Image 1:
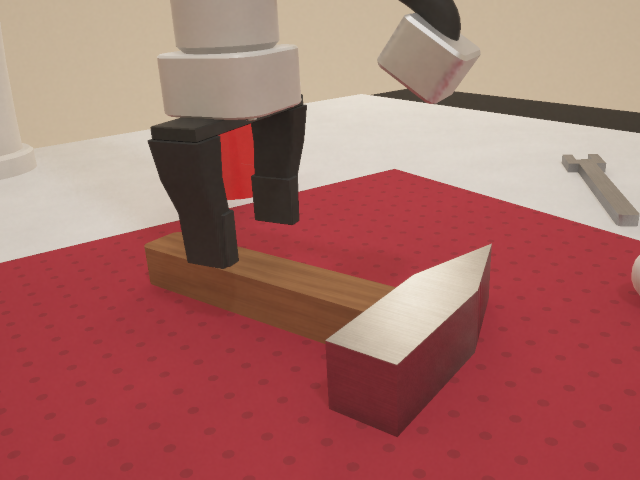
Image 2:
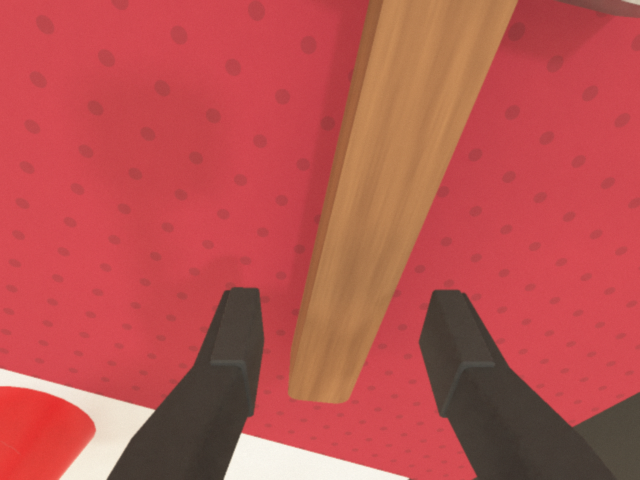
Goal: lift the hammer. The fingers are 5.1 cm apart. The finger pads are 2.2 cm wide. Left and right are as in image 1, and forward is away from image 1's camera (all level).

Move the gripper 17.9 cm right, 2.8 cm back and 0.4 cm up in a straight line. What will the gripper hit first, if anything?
Nothing
